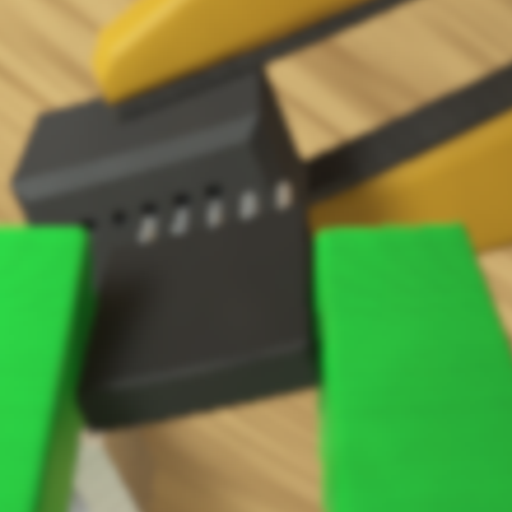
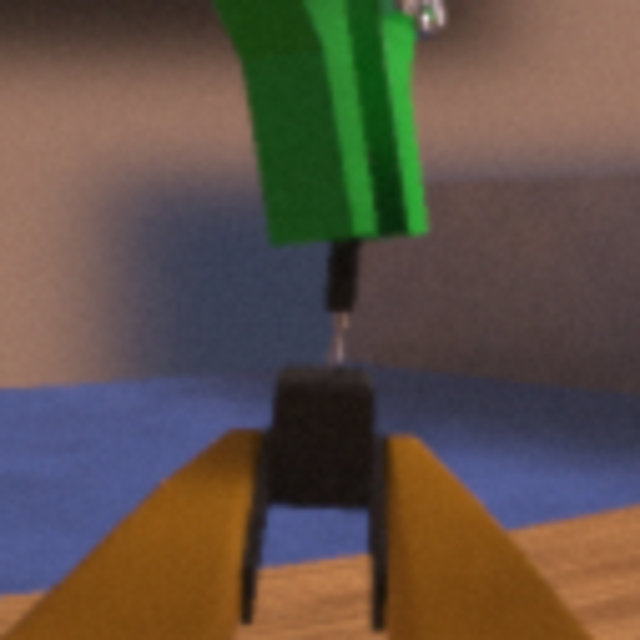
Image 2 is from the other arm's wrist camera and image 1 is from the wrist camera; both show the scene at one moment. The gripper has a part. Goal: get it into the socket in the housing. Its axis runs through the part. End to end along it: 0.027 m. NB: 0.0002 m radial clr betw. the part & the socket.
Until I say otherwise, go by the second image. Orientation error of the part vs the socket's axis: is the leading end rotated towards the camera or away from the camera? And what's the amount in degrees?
Away, 0.1°
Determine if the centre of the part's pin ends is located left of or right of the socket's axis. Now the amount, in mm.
0 mm
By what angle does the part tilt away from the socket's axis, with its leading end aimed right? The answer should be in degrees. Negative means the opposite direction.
-2.6
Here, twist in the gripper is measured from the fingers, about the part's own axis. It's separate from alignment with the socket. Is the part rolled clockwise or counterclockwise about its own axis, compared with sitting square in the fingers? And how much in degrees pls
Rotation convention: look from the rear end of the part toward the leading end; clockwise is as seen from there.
Counterclockwise, 16.8°
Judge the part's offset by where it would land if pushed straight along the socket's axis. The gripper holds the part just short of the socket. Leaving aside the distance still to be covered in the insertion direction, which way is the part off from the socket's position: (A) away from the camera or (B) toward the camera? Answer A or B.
B
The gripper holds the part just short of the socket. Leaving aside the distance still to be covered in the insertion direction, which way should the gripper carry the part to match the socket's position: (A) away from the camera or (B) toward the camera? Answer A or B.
A
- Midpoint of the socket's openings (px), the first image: (151, 210)
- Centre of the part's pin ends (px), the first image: (217, 207)
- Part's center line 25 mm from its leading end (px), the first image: (197, 379)
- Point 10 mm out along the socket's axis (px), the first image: (140, 273)
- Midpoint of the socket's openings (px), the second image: (336, 373)
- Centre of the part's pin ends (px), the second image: (335, 360)
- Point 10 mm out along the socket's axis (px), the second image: (340, 297)
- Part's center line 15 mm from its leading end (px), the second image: (346, 242)
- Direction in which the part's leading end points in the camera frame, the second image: [-0.10, 0.99, -0.12]
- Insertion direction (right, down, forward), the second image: [-0.05, 0.99, -0.13]
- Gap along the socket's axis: 2 mm
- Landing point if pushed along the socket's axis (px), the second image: (334, 378)
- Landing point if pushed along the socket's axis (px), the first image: (218, 194)
